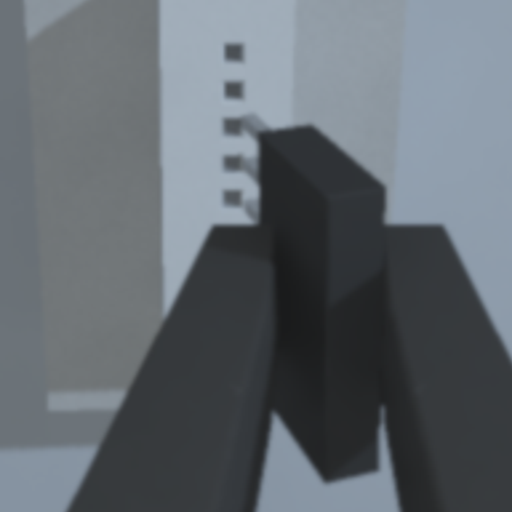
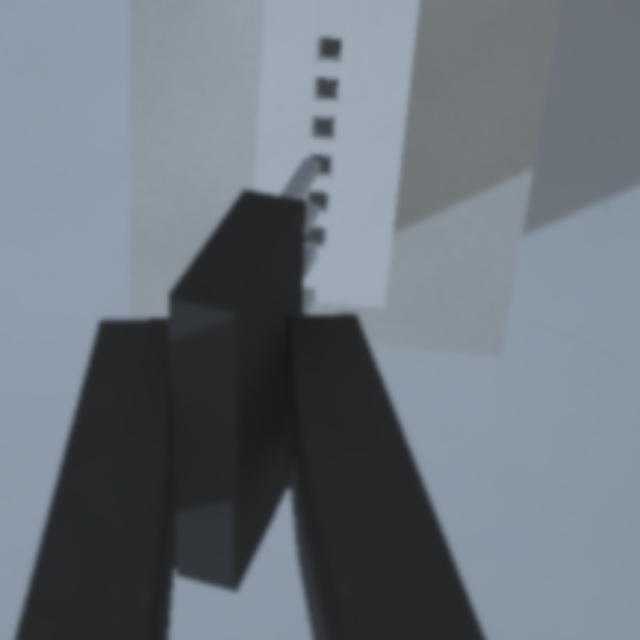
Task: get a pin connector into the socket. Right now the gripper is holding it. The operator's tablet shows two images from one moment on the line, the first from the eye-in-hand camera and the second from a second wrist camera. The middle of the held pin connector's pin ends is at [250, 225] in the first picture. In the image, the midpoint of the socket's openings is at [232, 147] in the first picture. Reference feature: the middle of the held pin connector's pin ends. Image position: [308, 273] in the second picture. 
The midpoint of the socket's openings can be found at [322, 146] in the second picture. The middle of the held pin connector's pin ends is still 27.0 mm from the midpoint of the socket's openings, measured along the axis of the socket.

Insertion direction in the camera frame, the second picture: [0.12, -0.52, 0.85]
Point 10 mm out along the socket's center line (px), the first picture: [238, 173]
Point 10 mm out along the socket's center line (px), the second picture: [318, 188]
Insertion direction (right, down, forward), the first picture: [-0.14, -0.44, 0.89]

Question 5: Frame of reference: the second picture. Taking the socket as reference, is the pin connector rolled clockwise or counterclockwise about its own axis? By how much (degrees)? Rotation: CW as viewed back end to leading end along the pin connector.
Counterclockwise, 2 degrees

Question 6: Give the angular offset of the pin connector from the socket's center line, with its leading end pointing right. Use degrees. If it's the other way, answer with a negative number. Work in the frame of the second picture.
14
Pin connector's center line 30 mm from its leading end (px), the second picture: [204, 451]
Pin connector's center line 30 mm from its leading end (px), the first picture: [353, 342]
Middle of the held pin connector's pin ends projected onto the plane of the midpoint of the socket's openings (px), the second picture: [321, 147]
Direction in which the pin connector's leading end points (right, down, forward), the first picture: [-0.38, -0.42, 0.83]
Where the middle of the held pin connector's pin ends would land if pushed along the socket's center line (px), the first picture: [233, 145]

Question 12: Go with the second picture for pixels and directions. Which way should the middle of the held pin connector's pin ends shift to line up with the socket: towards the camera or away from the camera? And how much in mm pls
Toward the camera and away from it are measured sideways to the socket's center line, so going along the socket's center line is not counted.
Towards, 0.2 mm
